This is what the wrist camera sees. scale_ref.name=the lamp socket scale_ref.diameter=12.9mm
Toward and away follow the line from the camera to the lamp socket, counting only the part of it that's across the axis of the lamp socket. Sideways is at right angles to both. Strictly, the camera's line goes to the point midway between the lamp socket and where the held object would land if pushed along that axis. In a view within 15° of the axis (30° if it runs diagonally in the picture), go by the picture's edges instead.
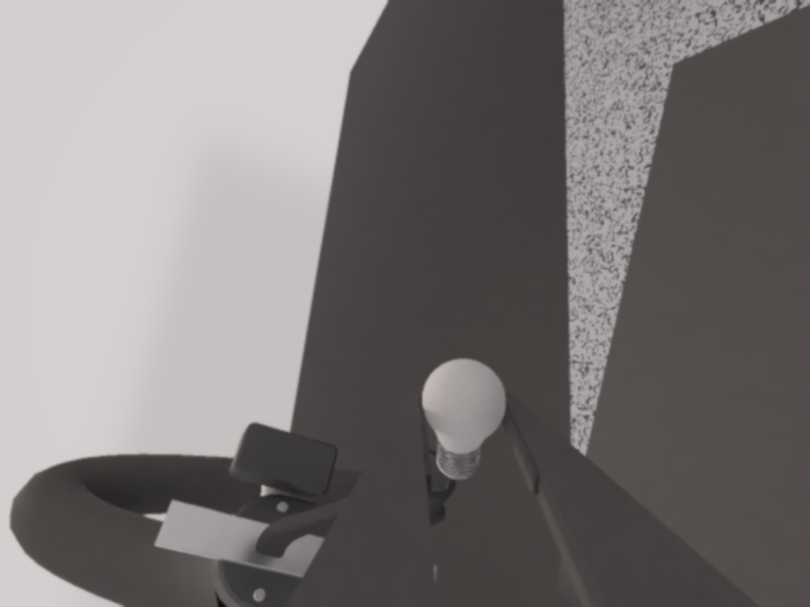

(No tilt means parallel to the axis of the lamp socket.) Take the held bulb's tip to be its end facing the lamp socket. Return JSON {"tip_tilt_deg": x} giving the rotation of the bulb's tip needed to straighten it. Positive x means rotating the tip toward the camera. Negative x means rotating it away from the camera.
{"tip_tilt_deg": 16}
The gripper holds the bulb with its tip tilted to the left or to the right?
The tip is tilted to the right.
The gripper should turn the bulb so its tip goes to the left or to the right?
So the tip goes to the left.
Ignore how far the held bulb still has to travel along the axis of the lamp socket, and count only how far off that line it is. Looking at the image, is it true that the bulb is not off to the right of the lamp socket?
No
